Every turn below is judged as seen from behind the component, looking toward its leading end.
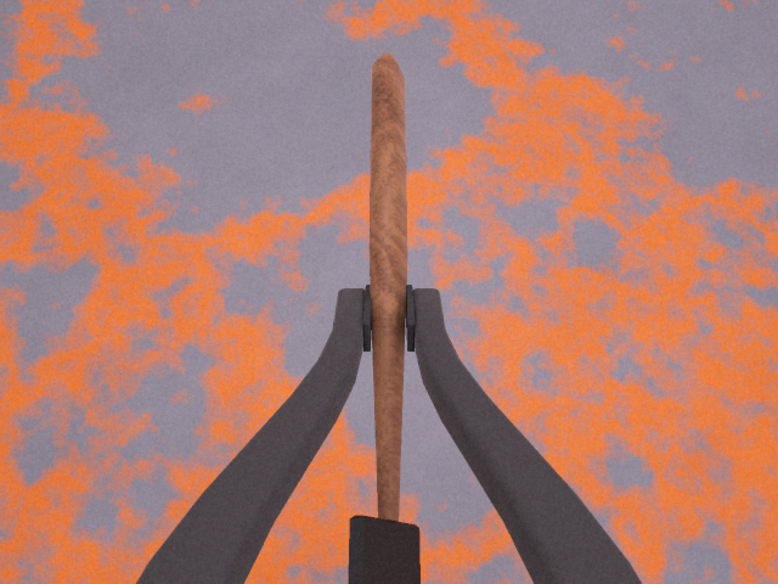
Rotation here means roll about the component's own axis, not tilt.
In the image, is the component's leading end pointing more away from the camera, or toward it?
Away
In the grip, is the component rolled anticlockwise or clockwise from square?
Anticlockwise
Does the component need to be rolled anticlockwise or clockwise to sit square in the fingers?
Clockwise
